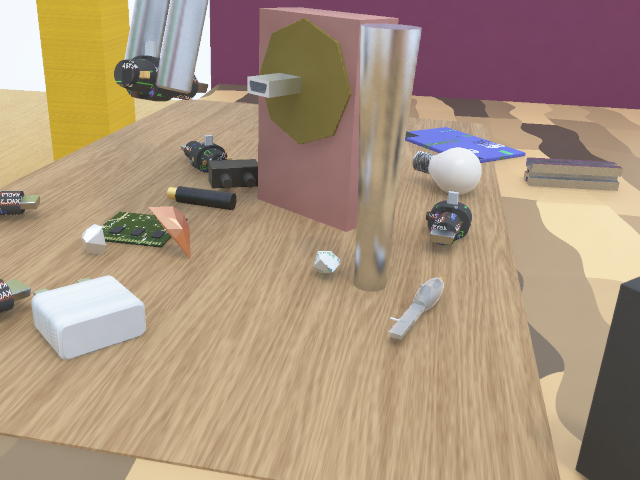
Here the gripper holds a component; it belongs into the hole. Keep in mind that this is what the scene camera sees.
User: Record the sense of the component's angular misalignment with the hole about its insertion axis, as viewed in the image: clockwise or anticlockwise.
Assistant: anticlockwise
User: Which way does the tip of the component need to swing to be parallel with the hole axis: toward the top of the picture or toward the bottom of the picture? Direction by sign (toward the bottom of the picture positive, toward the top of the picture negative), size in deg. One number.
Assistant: -13
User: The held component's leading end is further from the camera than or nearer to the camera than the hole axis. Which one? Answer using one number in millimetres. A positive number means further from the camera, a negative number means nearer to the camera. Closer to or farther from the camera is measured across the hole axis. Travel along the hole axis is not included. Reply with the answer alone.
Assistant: -0.4
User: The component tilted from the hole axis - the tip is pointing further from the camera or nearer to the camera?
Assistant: Further
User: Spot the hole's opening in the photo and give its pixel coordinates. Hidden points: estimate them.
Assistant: (257, 87)
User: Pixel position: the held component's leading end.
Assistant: (199, 88)
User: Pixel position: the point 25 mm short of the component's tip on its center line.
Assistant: (168, 82)
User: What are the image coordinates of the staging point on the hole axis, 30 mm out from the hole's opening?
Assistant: (222, 92)
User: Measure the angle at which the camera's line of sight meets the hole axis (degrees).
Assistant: 48
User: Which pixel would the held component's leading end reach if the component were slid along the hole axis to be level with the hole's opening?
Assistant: (257, 81)
